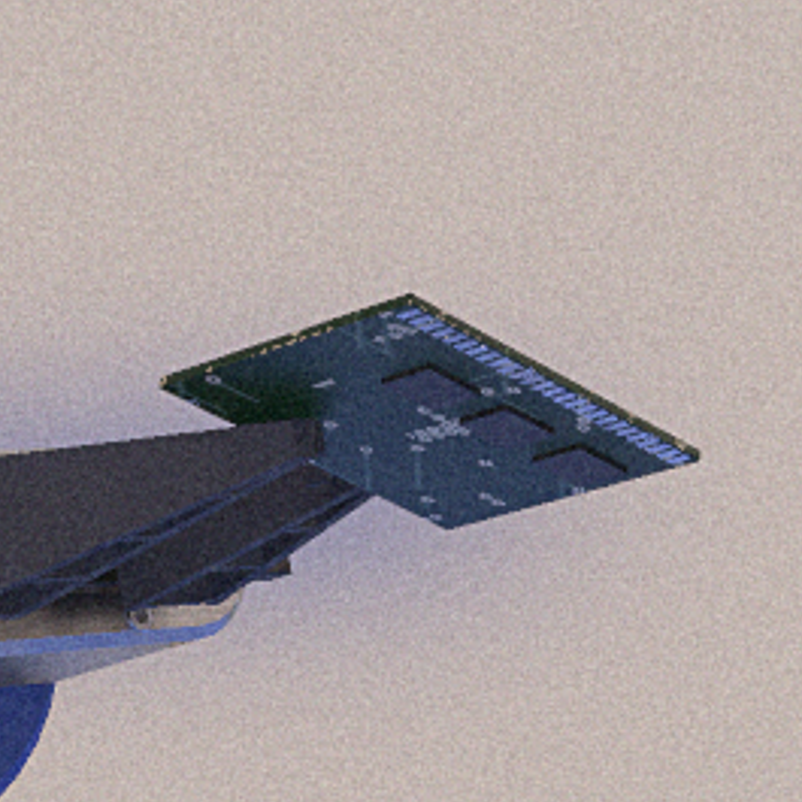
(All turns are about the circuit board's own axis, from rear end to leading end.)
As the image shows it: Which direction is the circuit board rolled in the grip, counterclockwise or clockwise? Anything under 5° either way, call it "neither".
Clockwise

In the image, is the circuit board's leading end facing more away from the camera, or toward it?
Toward

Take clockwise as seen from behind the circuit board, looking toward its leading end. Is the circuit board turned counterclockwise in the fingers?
Yes

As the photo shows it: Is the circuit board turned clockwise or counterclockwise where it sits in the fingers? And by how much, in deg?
Clockwise, 23°

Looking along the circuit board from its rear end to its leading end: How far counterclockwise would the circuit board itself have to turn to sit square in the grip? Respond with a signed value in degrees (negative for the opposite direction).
-23
